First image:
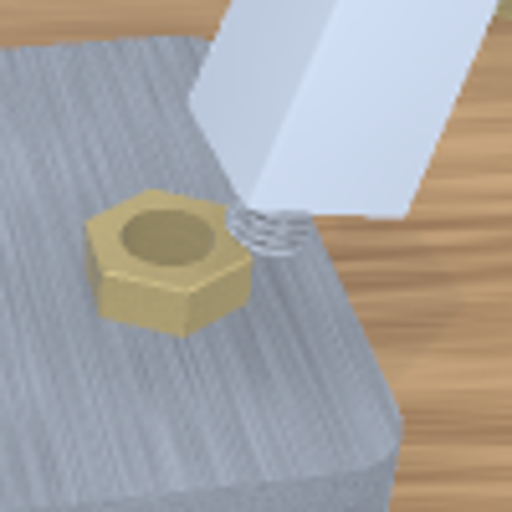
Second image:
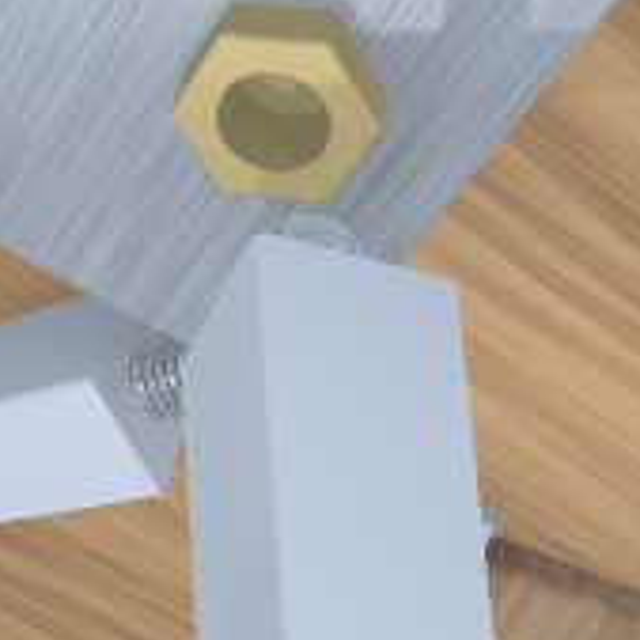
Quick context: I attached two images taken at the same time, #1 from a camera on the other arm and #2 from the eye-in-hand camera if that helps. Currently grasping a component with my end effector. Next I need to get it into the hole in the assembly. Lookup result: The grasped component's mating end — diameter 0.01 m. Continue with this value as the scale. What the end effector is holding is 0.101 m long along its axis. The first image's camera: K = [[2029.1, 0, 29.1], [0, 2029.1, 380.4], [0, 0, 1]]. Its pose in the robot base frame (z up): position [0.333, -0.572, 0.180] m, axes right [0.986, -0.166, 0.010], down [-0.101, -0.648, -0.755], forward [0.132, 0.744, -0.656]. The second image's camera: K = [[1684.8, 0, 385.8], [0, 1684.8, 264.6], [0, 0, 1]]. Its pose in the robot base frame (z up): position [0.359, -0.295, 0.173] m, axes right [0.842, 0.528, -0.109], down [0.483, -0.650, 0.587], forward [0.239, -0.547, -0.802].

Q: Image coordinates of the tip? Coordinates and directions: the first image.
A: [262, 231]
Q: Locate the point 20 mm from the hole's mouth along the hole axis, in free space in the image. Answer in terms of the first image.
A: [177, 96]
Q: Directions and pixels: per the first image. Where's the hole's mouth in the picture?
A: [168, 237]
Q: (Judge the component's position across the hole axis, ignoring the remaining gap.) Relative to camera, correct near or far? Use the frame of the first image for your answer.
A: Far
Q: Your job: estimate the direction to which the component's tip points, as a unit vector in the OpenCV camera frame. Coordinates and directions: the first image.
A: [-0.27, 0.73, 0.63]
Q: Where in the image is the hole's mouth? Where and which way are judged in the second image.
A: [273, 122]
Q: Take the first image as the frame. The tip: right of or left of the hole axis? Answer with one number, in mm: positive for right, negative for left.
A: 11
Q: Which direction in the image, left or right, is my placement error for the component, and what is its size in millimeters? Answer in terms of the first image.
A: Right, 11 mm
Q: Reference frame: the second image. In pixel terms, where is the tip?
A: [309, 248]
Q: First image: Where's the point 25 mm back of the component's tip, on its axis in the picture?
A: [341, 53]
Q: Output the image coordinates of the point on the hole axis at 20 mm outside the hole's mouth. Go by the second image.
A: [237, 239]
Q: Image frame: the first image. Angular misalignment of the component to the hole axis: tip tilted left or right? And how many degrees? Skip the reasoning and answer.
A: left, 15 degrees
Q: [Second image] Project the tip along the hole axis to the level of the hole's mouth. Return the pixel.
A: [317, 218]
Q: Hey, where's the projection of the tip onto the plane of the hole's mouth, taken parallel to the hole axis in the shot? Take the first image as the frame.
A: [258, 266]
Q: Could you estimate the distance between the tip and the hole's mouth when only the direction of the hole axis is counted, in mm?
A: 5 mm
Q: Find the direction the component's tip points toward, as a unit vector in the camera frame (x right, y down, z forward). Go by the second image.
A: [-0.09, -0.72, 0.69]
